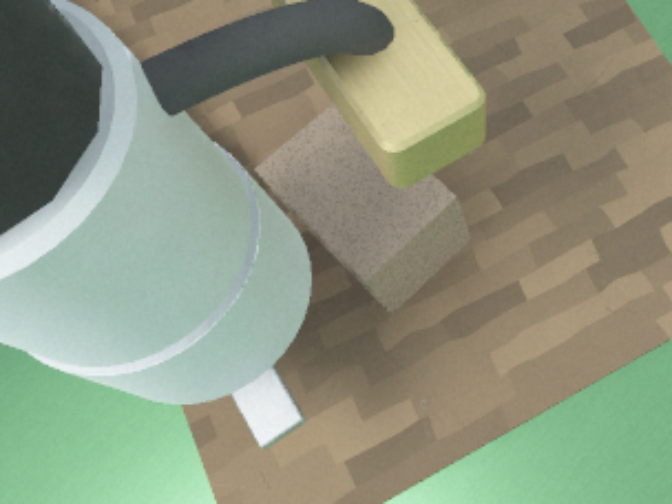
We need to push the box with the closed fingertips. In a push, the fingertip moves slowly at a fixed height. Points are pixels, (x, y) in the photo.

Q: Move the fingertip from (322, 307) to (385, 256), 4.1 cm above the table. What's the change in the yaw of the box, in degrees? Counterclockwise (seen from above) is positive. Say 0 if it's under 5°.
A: 24
